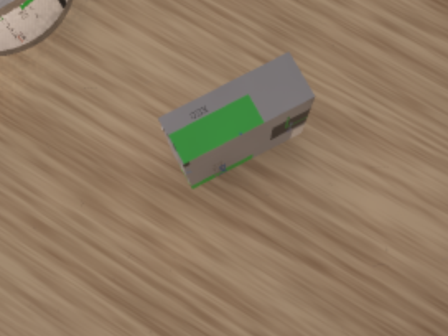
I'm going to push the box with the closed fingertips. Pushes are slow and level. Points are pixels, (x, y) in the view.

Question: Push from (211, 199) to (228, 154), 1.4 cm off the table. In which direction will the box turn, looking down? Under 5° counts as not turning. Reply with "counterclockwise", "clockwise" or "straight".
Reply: clockwise
